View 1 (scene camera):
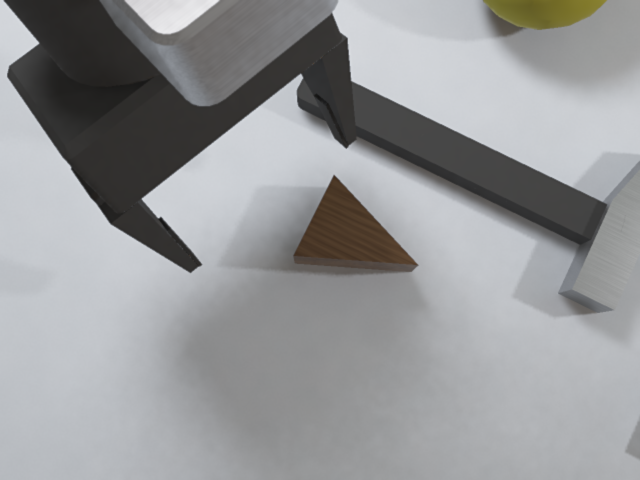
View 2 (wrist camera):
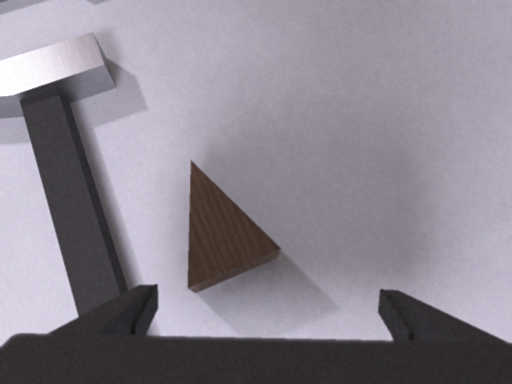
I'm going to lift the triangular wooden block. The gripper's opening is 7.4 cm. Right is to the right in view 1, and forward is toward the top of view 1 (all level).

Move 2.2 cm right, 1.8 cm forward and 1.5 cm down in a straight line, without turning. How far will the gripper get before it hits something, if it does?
All the way
